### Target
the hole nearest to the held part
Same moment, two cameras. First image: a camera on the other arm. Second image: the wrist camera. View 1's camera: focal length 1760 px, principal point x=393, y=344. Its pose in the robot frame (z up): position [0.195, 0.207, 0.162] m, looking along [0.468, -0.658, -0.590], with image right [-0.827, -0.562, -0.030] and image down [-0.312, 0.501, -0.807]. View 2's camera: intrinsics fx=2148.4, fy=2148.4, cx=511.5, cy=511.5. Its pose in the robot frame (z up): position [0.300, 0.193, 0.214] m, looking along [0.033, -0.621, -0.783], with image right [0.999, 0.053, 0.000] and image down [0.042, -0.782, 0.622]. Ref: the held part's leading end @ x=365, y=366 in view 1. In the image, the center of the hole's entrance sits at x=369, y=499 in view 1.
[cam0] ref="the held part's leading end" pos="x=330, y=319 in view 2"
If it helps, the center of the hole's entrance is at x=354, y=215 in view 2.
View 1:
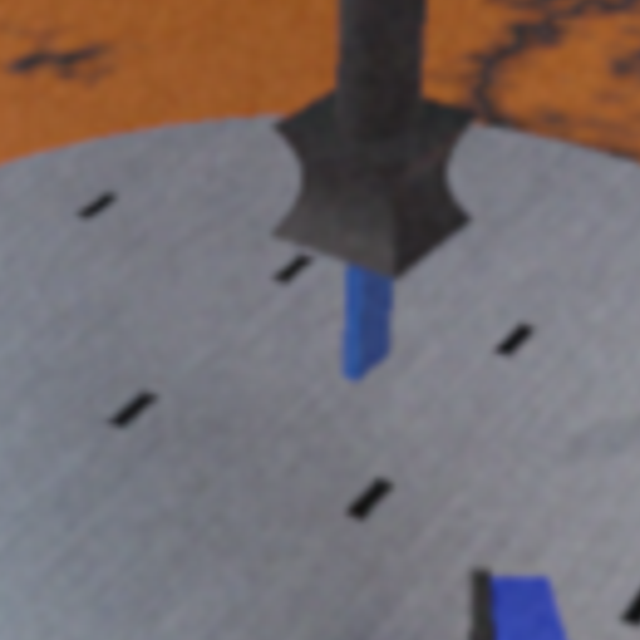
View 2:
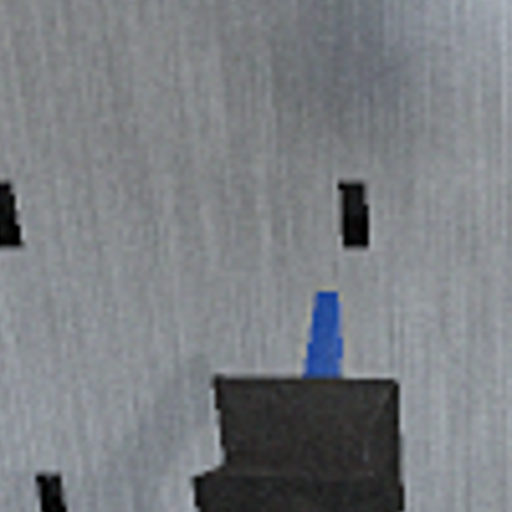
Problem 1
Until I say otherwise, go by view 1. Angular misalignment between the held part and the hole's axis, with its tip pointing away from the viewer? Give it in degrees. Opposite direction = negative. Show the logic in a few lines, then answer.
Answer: Tip at x=365, y=366
30 mm back along its center line: x=378, y=122
If it were straight, that would be at x=354, y=131
The difference has a component of 9.3 px away from the viewer
At about 4.78 px/mm, that's 9.3 / 4.78 = 1.9 mm
Its rear end leans asin(1.9 / 30) = 4° that way, so its tip points toward the viewer
Answer: -4

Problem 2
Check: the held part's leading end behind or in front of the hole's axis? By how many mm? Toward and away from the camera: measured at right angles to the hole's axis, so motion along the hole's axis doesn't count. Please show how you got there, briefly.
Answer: View 1: tip at x=365, y=366, hole at x=369, y=499
View 2: tip at x=330, y=319, hole at x=354, y=215
Let g be the gap along the axis, d the offset away from view 1's camera, and s the offset to the right in view 1
s ≈ 0.3 mm
In view 1 it looks 14.7 mm out along the axis: 0.75 g + 0.66 d = 14.7
In view 2 it looks -1.2 mm across the axis (right is positive): 0.67 d - 0.75 s = -1.2
Solving: g = 20.9 mm, d = -1.5 mm
Answer: 1.5 mm in front
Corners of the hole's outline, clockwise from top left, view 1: x=376, y=477, x=396, y=484, x=362, y=521, x=342, y=514
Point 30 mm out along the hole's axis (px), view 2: x=335, y=384
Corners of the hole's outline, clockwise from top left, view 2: x=338, y=182, x=366, y=182, x=369, y=247, x=342, y=247
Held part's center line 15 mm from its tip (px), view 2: x=314, y=425
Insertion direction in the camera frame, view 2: [0.00, -0.62, 0.78]
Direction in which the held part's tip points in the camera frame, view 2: [0.03, -0.70, 0.72]
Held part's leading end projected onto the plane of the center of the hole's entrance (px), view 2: x=343, y=206
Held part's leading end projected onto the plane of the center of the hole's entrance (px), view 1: x=372, y=506
